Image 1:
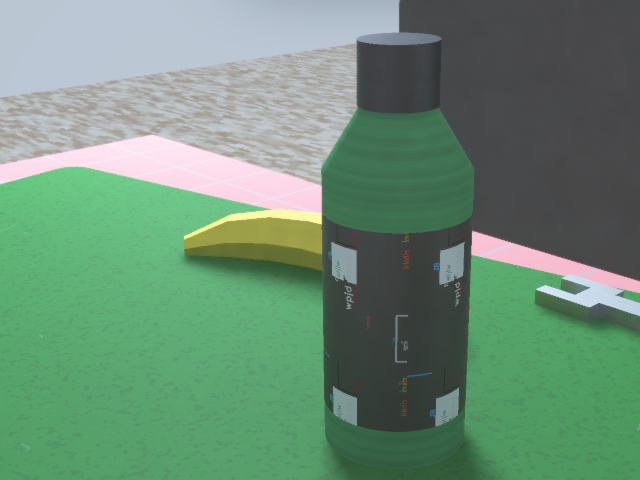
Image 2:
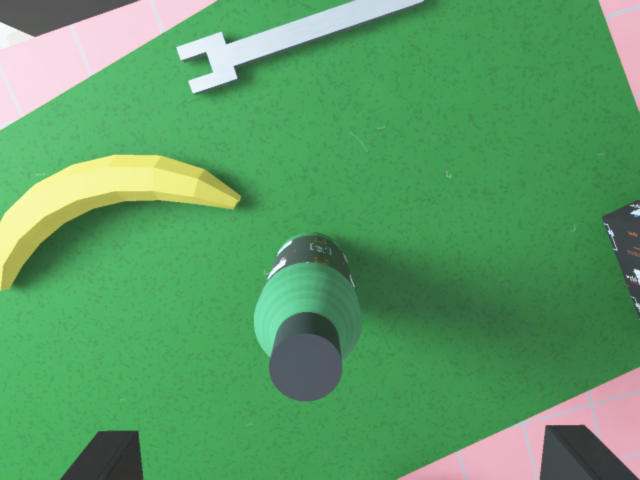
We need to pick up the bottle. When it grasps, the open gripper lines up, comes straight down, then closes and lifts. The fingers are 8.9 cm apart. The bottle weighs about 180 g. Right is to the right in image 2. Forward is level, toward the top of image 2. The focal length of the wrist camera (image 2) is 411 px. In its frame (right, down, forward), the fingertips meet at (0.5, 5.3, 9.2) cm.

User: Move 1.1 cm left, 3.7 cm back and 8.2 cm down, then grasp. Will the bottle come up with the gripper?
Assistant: No.

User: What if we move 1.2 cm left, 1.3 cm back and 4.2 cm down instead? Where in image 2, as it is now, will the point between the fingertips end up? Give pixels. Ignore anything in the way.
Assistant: (298, 413)

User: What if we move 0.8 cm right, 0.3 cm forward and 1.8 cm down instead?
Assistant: (368, 411)
